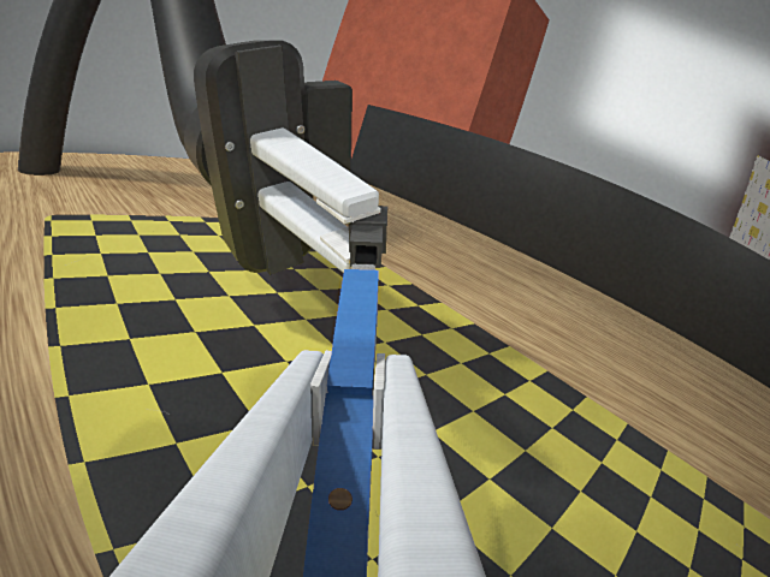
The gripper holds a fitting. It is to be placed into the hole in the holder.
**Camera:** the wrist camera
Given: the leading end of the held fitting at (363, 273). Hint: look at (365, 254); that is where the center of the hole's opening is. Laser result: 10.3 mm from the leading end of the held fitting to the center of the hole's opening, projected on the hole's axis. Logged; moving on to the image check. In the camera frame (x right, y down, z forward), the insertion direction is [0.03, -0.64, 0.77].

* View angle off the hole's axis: 35°
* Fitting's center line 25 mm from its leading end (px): (358, 326)
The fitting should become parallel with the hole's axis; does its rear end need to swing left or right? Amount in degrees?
0°
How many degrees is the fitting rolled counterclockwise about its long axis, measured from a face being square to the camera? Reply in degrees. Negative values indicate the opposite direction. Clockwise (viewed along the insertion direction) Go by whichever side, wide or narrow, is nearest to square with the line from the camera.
+5
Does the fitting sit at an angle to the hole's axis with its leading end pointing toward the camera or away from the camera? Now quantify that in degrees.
0°
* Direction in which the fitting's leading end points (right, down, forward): [0.02, -0.64, 0.77]
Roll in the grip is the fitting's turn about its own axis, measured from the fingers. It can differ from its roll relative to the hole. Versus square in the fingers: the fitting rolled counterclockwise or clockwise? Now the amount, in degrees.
0°
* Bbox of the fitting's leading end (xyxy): [351, 263, 375, 282]
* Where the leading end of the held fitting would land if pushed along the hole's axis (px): (365, 255)
